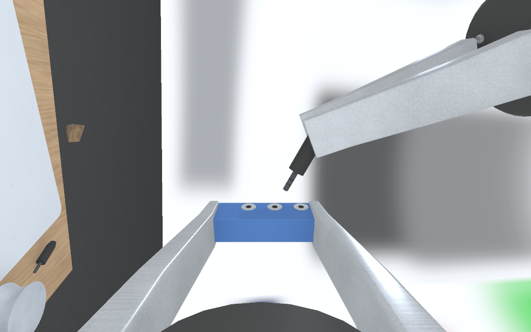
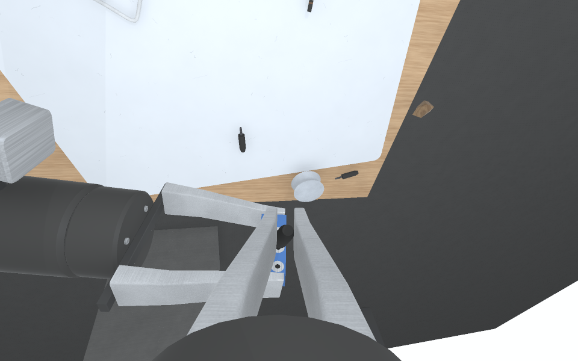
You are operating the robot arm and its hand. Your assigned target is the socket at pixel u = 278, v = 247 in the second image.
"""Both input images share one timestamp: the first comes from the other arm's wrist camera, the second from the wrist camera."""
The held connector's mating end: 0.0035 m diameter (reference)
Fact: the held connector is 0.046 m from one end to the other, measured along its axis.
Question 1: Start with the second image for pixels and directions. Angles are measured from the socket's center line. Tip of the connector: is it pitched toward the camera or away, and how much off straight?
Away, 29°

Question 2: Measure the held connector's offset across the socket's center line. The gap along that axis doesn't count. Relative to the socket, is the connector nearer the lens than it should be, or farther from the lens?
Nearer

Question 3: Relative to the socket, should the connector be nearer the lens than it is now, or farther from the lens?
Farther

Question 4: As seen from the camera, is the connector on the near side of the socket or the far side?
near

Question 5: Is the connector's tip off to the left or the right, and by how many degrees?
The left, 7°

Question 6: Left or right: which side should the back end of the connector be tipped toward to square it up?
Left
